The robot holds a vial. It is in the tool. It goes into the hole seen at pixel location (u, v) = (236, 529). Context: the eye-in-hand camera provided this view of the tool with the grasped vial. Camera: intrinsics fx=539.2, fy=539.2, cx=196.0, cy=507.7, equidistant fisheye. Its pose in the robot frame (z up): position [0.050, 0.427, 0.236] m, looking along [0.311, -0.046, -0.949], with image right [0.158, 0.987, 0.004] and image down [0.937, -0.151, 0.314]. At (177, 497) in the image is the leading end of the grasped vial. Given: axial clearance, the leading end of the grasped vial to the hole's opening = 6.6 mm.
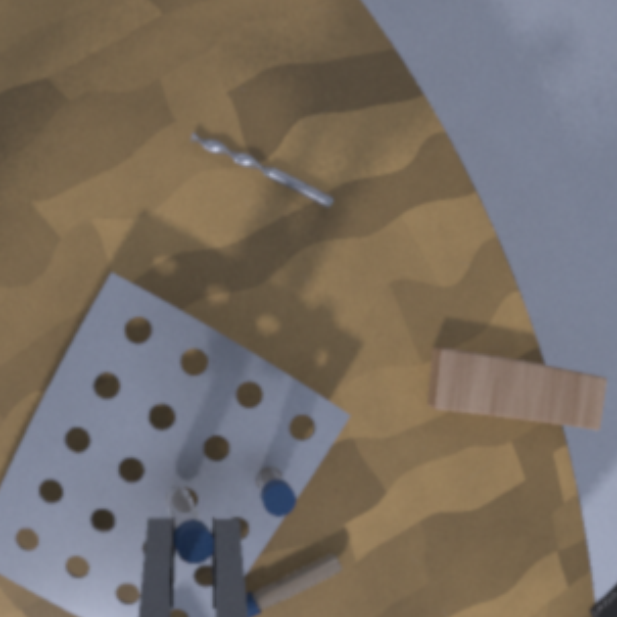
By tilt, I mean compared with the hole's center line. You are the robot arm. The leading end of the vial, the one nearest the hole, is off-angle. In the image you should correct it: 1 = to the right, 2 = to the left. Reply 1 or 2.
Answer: 1
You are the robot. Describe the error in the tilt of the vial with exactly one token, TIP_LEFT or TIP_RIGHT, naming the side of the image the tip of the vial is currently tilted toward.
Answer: TIP_LEFT
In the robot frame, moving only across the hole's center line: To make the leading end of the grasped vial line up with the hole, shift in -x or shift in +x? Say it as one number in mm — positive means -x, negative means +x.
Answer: -18
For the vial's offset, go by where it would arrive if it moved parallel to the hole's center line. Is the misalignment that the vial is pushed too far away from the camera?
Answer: No
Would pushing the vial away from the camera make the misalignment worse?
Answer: No
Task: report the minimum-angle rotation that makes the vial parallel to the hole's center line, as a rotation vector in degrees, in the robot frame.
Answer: [8, -1, 0]
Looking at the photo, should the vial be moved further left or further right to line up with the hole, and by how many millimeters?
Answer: Further right, 21 mm
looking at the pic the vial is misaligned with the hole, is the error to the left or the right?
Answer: to the left
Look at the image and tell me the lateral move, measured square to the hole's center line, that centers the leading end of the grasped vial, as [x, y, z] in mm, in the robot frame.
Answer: [18.1, 19.7, 0.0]
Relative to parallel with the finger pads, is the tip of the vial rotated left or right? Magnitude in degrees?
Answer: left, 8°
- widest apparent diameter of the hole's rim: 26 px
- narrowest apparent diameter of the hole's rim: 24 px
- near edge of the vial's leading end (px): (176, 486)
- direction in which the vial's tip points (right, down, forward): [-0.14, -0.31, 0.94]
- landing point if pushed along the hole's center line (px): (177, 492)
